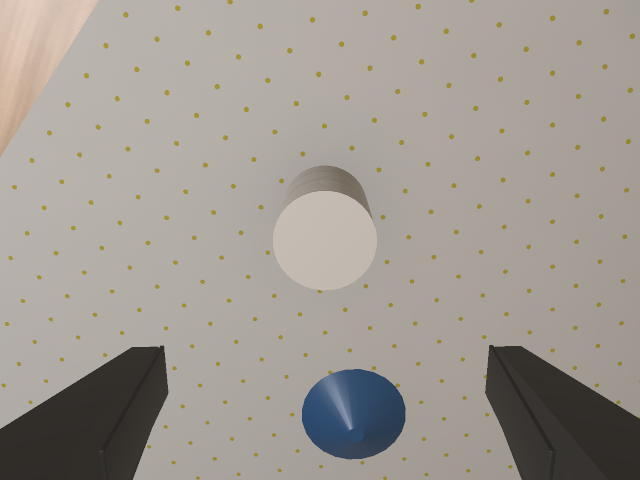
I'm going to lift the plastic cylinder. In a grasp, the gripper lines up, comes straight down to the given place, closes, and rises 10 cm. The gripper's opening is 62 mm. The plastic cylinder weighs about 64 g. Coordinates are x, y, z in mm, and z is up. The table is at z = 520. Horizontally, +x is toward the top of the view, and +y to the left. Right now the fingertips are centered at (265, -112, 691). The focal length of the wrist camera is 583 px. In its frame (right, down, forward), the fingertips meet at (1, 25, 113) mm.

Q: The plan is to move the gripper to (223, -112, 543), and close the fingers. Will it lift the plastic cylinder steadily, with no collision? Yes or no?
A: No

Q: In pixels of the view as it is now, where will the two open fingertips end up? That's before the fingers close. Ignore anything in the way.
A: (255, 287) and (391, 287)

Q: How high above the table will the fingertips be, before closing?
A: 23 mm

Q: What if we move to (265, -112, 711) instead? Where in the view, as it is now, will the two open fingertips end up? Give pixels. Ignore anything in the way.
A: (132, 430) and (521, 430)

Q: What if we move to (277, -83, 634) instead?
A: (109, 228) and (329, 227)

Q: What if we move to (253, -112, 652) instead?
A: (208, 334) and (444, 334)

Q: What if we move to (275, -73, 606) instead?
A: (110, 211) and (299, 211)

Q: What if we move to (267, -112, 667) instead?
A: (192, 309) and (460, 308)

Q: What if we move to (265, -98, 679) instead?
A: (112, 342) and (403, 341)
